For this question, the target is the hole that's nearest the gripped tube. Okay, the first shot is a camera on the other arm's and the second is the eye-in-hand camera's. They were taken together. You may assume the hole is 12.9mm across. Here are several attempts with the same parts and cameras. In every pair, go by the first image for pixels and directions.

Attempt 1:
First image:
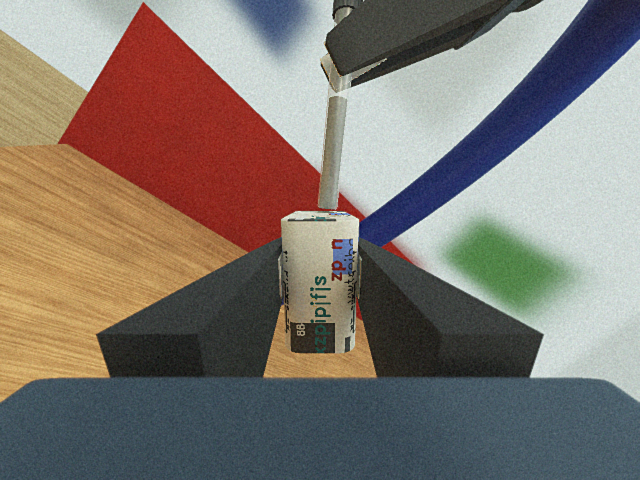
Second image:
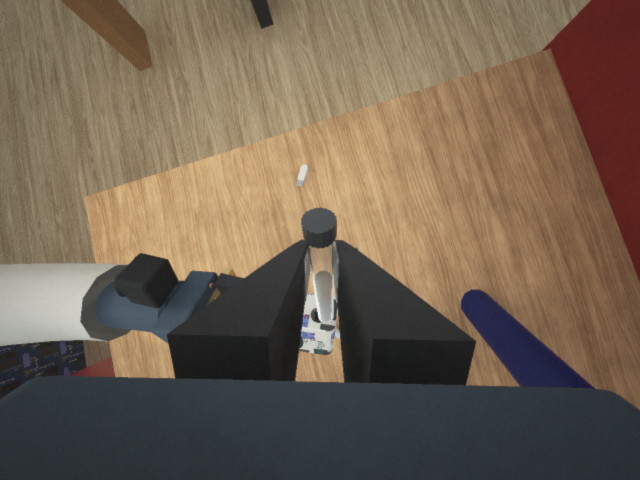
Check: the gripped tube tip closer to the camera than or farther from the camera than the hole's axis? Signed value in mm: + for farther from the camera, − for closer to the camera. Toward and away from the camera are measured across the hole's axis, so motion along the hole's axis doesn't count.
5.6
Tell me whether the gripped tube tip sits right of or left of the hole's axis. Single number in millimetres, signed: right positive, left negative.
0.9

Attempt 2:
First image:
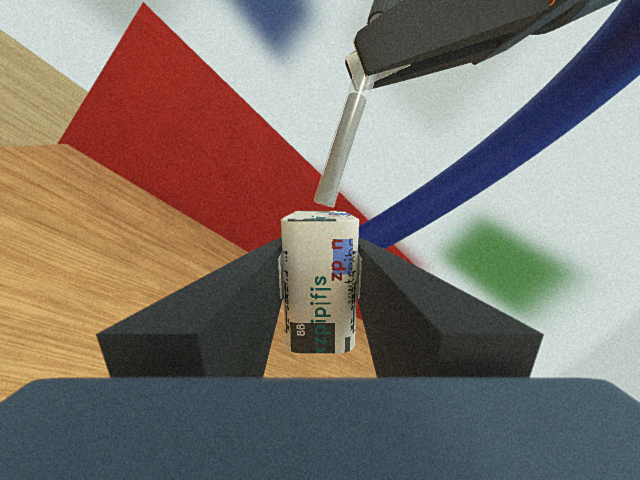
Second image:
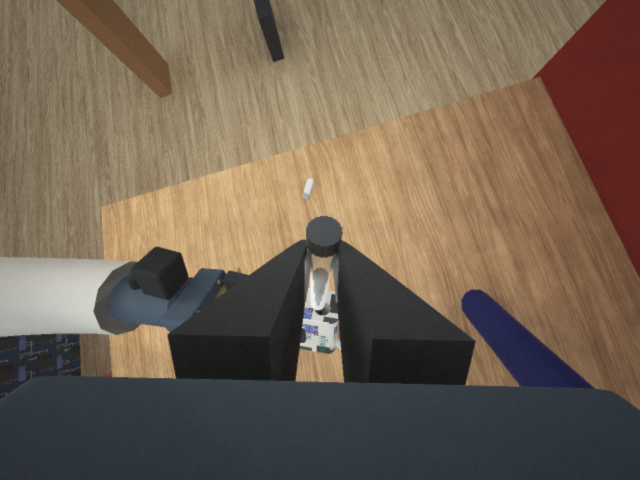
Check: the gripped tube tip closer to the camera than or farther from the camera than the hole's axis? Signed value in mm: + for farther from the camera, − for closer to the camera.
-3.7
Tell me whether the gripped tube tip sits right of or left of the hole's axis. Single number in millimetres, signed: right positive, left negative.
-1.3
